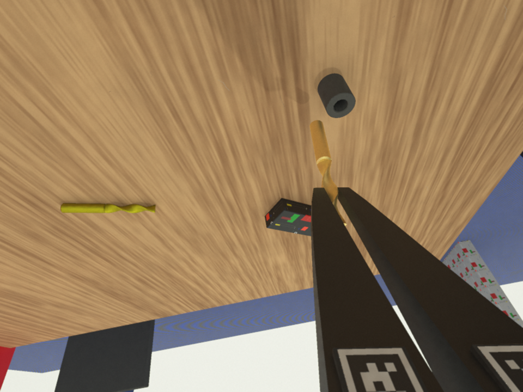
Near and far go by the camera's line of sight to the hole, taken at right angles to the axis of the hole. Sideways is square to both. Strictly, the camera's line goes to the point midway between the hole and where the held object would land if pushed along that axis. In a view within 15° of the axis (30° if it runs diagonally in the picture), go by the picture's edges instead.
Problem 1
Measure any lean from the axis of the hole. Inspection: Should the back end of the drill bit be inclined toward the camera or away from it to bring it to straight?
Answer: The back end should be inclined 3° away from the camera.
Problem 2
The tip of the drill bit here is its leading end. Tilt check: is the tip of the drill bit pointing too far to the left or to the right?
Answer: right
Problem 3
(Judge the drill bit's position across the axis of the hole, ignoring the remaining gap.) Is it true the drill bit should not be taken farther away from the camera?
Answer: Yes
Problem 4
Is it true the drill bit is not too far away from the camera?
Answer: No
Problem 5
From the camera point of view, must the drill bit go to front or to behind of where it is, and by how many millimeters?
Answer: To front, 3.7 mm
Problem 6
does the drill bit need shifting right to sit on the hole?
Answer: yes
